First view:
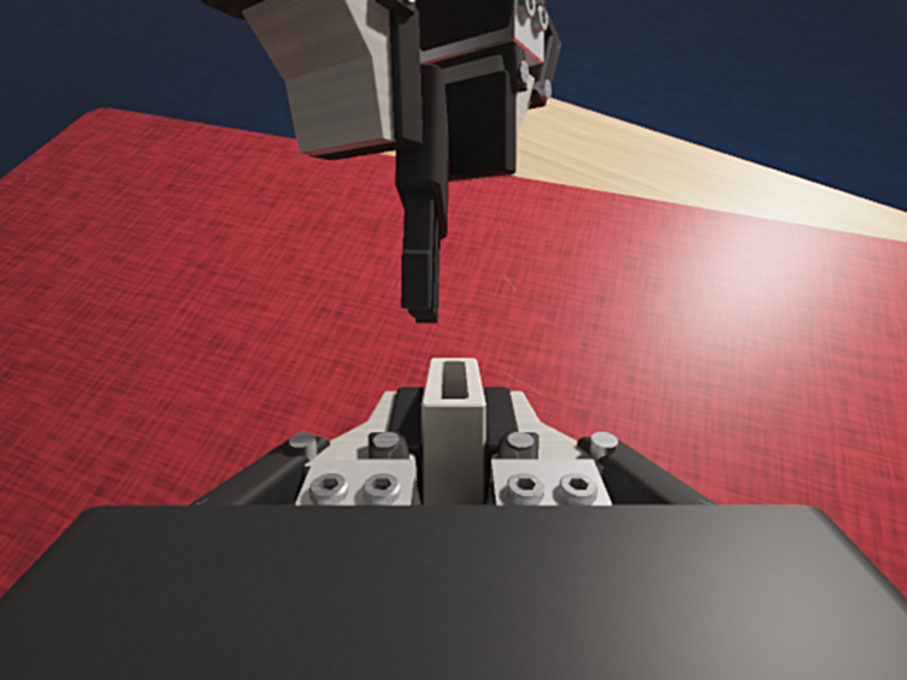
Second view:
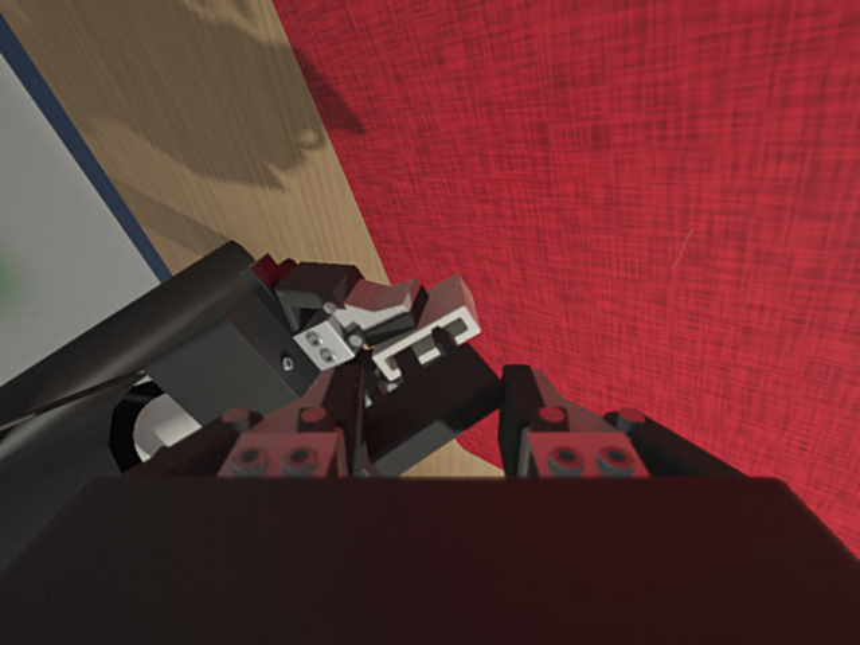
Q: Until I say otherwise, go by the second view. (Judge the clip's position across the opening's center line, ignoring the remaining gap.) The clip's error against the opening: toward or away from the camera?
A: Toward
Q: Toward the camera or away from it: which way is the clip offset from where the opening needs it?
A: Toward
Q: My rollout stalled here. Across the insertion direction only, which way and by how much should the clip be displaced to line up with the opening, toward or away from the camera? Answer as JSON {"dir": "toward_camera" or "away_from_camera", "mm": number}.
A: {"dir": "away_from_camera", "mm": 3.5}
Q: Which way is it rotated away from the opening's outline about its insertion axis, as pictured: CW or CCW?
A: CW
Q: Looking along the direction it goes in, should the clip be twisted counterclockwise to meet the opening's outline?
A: Yes.
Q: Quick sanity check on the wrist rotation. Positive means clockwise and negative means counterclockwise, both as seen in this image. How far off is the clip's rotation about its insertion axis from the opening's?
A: 2°
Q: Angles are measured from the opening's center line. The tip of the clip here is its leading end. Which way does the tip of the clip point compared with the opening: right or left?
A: Left
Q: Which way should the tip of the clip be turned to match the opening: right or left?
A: Right
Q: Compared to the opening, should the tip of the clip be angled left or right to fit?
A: Right.
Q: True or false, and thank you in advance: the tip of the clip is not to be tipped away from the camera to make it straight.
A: True
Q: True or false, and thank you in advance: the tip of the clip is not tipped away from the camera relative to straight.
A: False
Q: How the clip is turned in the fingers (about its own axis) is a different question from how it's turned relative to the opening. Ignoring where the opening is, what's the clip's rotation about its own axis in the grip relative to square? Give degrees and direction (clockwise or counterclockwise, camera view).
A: 31° counterclockwise
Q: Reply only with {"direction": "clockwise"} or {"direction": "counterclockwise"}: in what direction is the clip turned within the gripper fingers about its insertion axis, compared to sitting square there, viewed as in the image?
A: {"direction": "counterclockwise"}
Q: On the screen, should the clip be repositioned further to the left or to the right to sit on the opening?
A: It should be repositioned further to the right.
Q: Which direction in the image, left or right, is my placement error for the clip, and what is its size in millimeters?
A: Left, 6.5 mm
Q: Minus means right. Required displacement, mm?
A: -6.5 mm
